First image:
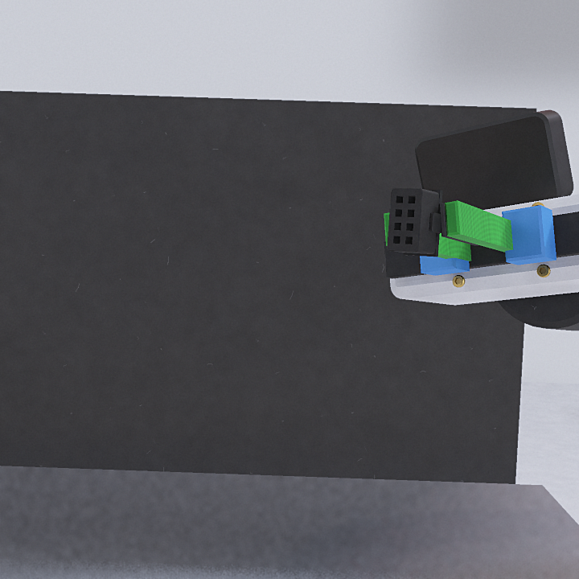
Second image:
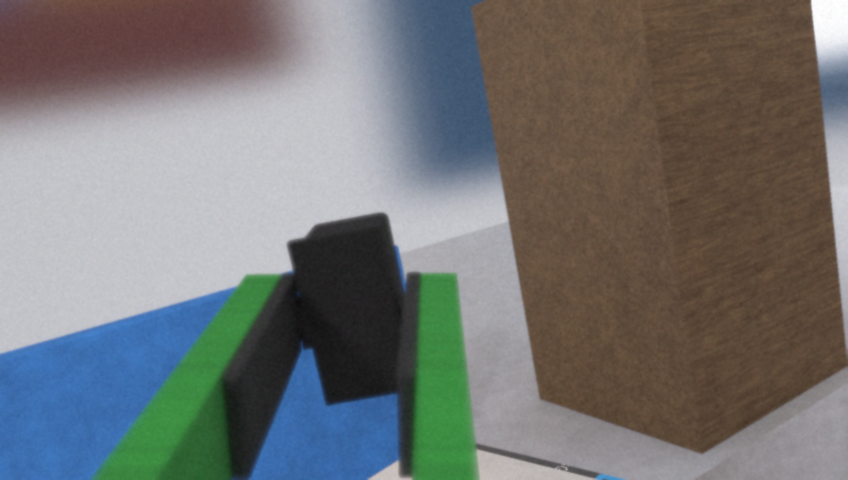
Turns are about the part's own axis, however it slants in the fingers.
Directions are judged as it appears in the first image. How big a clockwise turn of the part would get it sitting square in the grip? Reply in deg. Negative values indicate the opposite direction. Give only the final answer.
-11
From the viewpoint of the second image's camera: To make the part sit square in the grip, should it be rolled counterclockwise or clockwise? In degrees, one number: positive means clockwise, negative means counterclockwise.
11
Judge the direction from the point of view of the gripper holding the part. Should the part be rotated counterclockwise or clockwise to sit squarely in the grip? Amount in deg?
11 degrees clockwise
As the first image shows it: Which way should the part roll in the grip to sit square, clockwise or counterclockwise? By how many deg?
11 degrees counterclockwise
